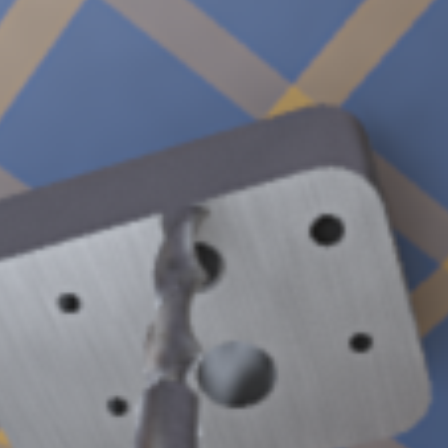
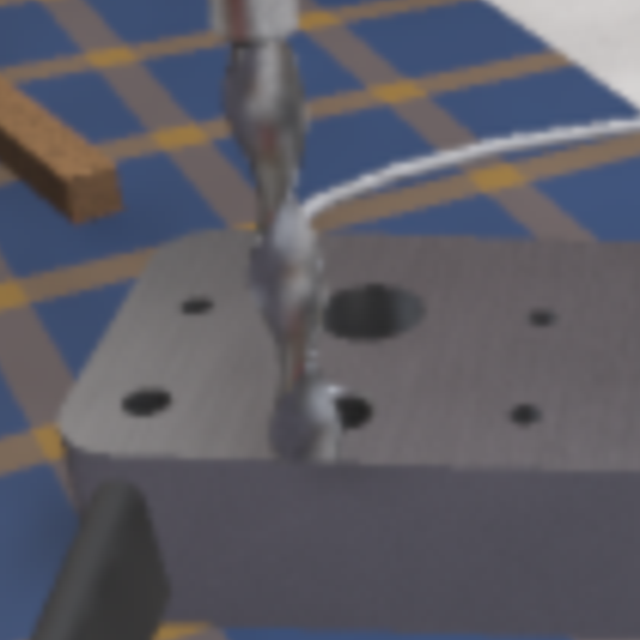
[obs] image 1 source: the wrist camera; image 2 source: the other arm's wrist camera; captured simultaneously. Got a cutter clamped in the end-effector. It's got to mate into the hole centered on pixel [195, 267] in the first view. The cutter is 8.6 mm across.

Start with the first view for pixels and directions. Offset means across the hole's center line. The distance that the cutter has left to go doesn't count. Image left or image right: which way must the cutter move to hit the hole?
Image right
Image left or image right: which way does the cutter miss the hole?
Image left
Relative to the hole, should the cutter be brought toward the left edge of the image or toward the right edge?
It should be brought toward the right edge.
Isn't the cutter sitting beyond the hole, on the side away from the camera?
No
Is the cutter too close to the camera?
Yes.
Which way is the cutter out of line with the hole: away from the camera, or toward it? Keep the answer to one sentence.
It is out of line toward the camera.
